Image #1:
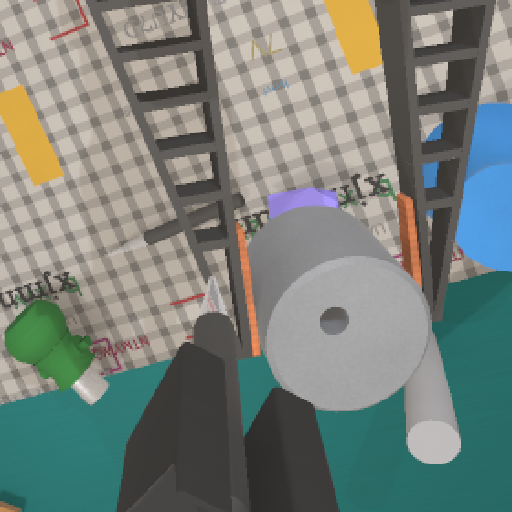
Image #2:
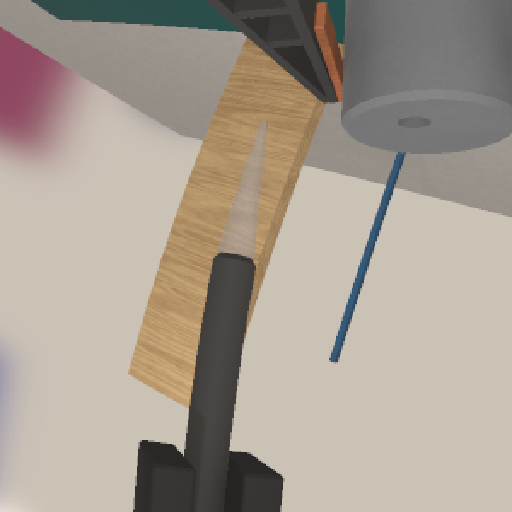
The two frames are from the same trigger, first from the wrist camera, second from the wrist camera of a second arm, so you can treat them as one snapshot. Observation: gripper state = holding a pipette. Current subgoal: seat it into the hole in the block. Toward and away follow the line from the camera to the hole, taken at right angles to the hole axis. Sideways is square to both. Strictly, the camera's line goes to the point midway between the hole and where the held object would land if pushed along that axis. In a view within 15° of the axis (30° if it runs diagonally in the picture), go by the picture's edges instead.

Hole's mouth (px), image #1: [334, 320]
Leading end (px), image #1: [212, 278]
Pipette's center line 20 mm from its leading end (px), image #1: [213, 317]
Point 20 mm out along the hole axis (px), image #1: [363, 367]
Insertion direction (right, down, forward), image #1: [-0.13, -0.23, 0.97]
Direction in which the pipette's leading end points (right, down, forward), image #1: [0.02, -0.15, 0.99]
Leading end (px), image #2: [264, 121]
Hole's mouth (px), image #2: [414, 122]
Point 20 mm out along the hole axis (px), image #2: [415, 215]
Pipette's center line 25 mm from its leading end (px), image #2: [236, 254]
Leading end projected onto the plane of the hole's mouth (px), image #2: [266, 95]
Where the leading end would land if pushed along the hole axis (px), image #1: [208, 268]
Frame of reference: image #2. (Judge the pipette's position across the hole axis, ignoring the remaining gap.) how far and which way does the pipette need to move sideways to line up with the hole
29 mm right
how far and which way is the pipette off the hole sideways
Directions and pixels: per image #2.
29 mm left
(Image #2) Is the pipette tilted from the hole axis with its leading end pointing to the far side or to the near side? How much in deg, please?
4° to the far side
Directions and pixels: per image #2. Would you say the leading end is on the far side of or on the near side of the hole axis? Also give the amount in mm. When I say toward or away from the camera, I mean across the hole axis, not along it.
14 mm to the near side
